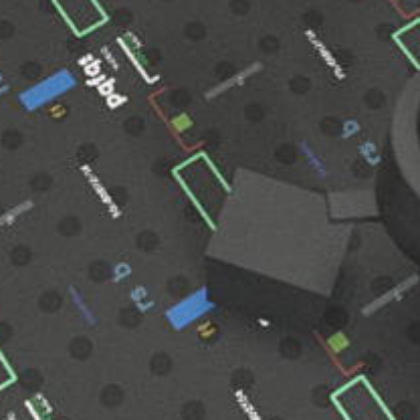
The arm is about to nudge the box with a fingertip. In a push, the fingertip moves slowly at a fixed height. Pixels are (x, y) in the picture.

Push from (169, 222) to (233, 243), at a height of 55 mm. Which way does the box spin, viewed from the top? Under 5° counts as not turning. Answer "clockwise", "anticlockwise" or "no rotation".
no rotation
